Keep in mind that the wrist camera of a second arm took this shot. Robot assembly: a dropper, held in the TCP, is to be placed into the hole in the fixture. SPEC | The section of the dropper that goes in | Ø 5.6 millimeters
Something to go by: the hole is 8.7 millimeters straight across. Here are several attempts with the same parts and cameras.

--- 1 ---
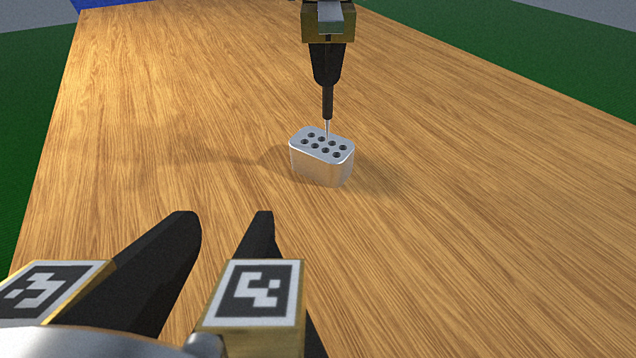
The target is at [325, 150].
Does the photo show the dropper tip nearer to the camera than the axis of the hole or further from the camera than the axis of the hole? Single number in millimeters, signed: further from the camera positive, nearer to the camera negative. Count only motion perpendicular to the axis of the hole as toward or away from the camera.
-0.1
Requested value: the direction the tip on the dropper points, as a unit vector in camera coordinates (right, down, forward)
[0.01, 0.66, 0.75]

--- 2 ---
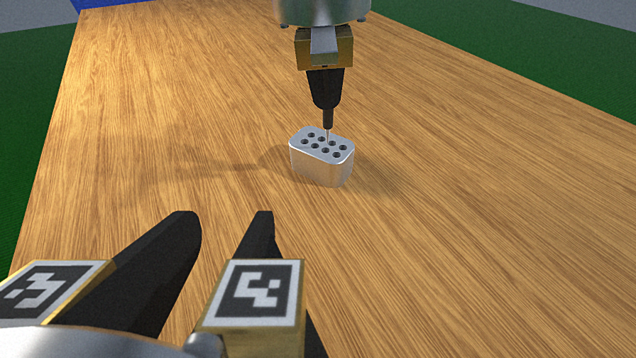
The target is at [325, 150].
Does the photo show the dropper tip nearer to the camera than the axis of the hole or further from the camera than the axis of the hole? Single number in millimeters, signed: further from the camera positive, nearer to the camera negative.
3.0
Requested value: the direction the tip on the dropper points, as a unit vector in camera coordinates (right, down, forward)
[0.02, 0.41, 0.91]

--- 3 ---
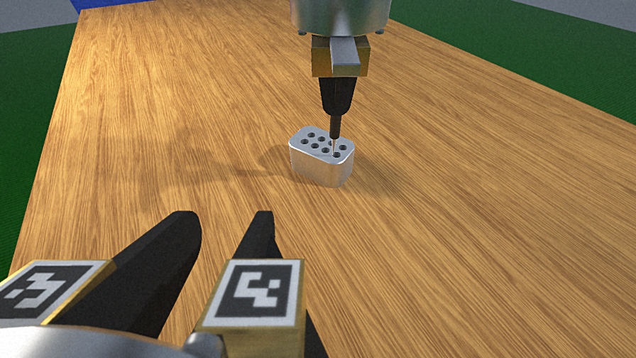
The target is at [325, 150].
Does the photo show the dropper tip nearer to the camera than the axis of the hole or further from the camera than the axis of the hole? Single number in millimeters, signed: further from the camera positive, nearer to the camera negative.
-8.4
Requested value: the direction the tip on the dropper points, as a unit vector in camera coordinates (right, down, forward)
[-0.01, 0.50, 0.86]

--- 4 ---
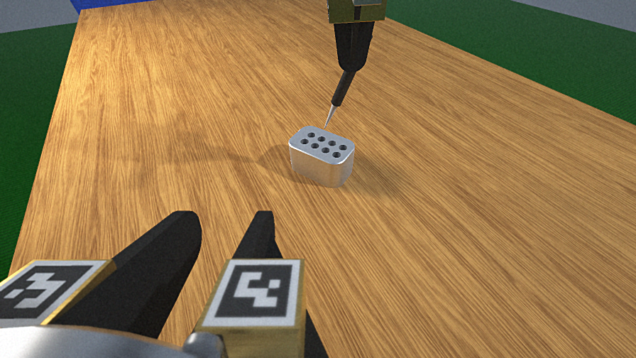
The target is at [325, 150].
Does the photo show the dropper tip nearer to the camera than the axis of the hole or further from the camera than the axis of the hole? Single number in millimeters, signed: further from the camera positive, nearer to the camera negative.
1.4
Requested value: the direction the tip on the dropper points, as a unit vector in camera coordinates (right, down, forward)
[-0.33, 0.60, 0.73]

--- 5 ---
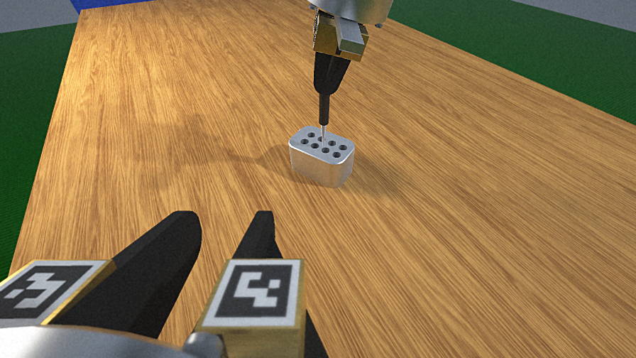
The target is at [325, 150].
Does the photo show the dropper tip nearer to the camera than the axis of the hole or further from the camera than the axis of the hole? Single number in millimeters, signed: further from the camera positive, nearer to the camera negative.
4.0
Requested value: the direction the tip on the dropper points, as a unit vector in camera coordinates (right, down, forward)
[-0.02, 0.65, 0.76]

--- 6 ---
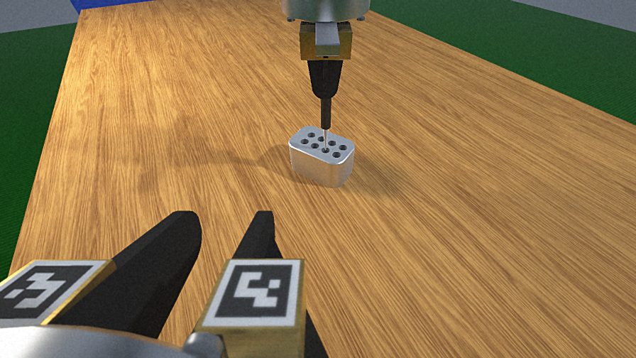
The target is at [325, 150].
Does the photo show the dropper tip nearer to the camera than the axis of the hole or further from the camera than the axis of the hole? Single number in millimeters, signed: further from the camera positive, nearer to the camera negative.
0.0
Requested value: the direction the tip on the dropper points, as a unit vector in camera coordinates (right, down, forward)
[0.01, 0.66, 0.75]

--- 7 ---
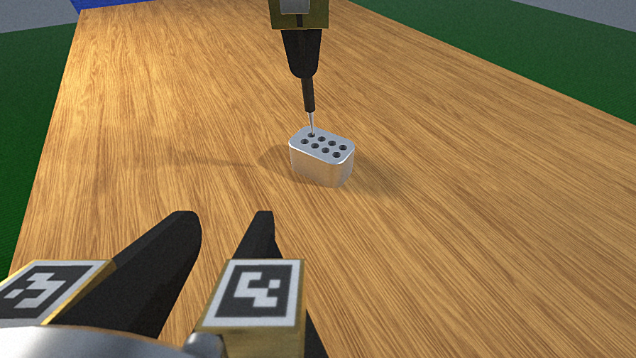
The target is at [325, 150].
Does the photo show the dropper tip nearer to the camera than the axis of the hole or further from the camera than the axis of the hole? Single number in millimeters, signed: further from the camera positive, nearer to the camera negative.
-2.0
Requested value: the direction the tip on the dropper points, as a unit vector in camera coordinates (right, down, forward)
[0.06, 0.61, 0.79]

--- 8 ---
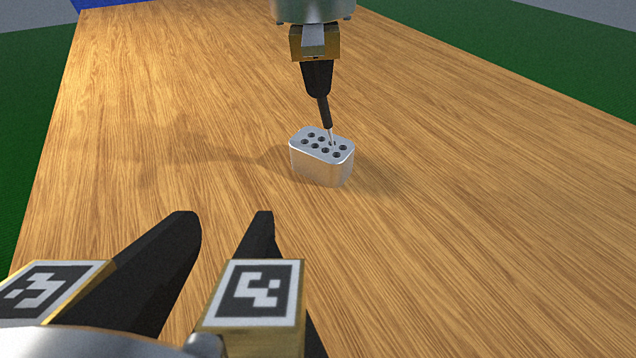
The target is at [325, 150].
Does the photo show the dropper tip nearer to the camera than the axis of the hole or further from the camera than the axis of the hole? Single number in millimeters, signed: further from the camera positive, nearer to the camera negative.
0.4
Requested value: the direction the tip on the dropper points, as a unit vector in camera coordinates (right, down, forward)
[0.22, 0.70, 0.68]
